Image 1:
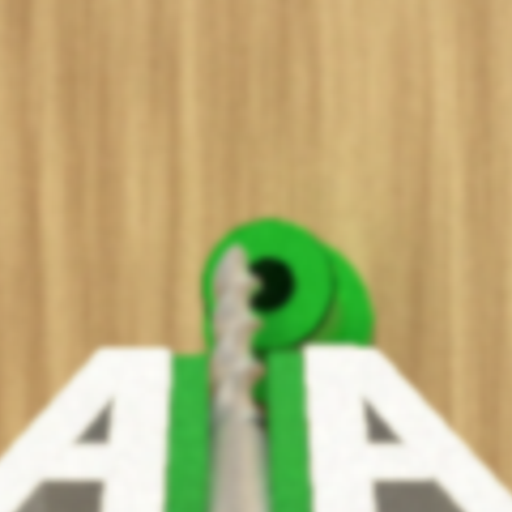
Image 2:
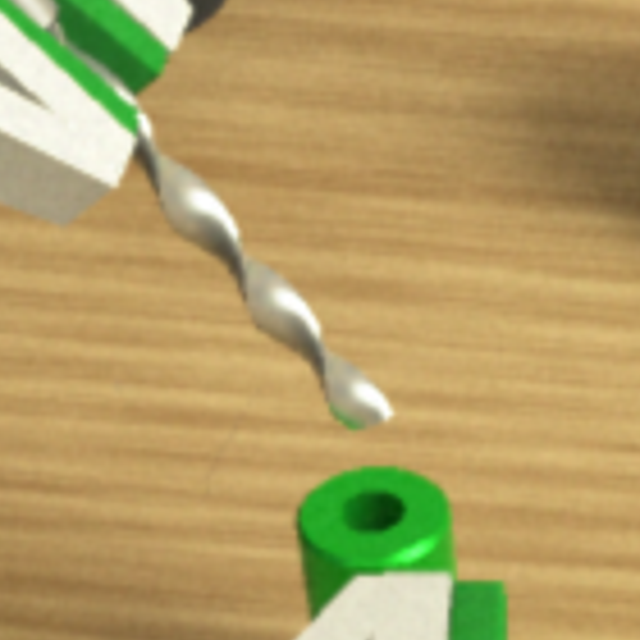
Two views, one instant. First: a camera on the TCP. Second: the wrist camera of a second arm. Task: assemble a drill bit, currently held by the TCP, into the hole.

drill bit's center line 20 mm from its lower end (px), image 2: [182, 197]
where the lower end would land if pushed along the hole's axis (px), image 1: [247, 283]
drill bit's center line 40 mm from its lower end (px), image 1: [238, 491]
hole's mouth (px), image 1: [267, 284]
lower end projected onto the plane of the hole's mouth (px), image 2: [379, 497]
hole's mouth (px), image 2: [372, 511]
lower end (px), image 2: [370, 419]
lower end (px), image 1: [237, 267]
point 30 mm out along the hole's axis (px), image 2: [323, 117]
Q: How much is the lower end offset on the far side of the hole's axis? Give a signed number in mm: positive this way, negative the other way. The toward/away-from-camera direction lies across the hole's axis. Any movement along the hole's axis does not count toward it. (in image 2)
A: 1.5
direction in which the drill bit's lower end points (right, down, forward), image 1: [-0.01, -0.43, 0.90]
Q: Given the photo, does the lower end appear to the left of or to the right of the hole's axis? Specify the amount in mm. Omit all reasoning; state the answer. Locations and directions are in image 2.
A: right, 0.6 mm
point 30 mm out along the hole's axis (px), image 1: [217, 195]
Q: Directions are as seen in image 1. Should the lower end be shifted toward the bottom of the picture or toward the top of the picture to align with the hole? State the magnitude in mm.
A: down, 0.1 mm
